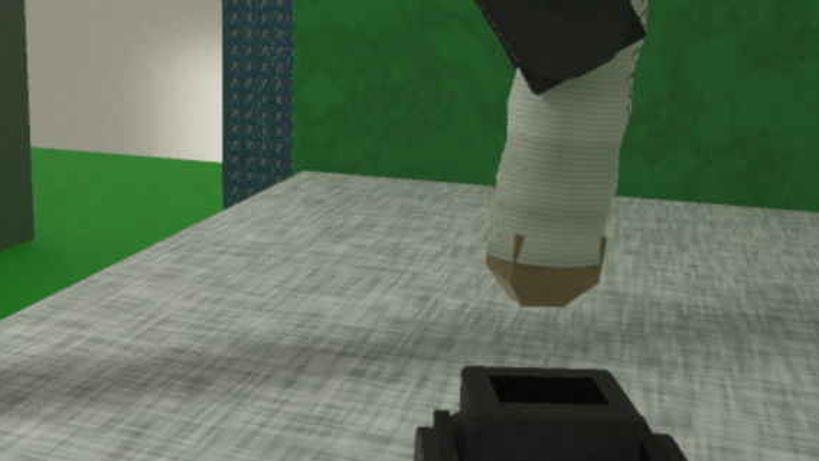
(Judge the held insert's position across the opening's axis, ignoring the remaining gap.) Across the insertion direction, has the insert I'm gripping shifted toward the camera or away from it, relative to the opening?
It has shifted toward the camera.

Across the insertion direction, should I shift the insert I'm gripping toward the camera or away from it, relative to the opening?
I should shift it away from the camera.

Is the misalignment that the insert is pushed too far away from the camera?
No

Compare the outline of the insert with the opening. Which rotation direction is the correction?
Clockwise

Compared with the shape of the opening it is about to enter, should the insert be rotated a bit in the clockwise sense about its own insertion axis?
Yes

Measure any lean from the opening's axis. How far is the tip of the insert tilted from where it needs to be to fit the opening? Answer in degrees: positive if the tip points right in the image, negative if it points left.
-5.5°

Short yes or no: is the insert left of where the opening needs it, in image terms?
Yes
